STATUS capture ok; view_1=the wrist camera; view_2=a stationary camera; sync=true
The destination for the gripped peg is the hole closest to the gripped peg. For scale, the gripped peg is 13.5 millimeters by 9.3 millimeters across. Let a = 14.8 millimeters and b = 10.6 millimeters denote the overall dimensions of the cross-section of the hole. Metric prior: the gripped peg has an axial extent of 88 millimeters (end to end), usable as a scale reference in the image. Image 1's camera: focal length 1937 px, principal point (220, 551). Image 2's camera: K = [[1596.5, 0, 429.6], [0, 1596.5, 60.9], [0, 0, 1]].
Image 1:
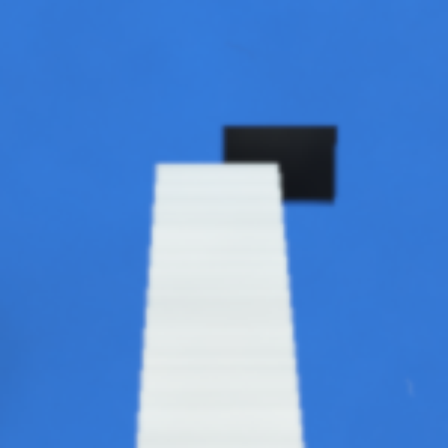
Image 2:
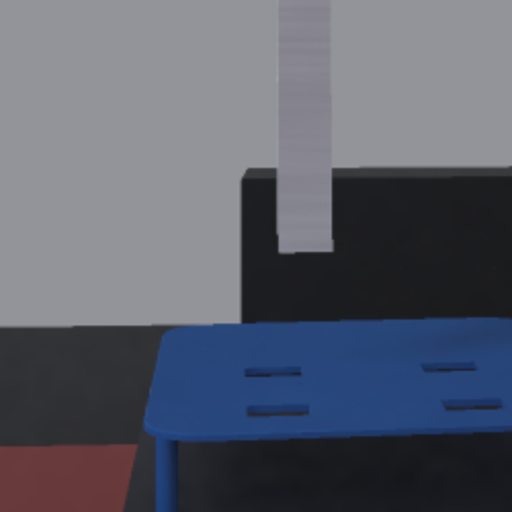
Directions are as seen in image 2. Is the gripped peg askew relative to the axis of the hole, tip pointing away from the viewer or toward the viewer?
Toward

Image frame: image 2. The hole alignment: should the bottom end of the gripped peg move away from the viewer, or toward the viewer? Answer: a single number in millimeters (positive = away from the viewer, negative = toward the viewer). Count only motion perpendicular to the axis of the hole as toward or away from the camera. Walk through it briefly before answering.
Image 2: tip at (304, 250), hole at (273, 371)
Image 1: tip at (217, 203), hole at (278, 166)
Let g be the gap along the axis, d the offset away from image 2's camera, and s the offset to the right in image 2
s ≈ 8.1 mm
In image 2 it looks 30.4 mm out along the axis: 0.98 g + 0.21 d = 30.4
In image 1 it looks 3.4 mm out along the axis: 0.3 g + 0.95 d - 0.13 s = 3.4
Solving: g = 32.2 mm, d = -5.5 mm
Final answer: 5.5
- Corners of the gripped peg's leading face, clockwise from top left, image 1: (157, 163), (277, 163), (276, 241), (158, 241)
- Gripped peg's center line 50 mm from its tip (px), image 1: (219, 395)
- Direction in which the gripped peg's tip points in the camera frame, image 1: [0.00, -0.51, 0.86]
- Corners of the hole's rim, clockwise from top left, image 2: (244, 368), (301, 366), (303, 375), (245, 377)
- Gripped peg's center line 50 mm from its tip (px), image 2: (303, 55)
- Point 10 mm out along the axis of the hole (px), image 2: (273, 333)
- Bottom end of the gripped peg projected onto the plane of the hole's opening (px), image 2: (305, 375)
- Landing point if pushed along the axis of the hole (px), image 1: (217, 122)
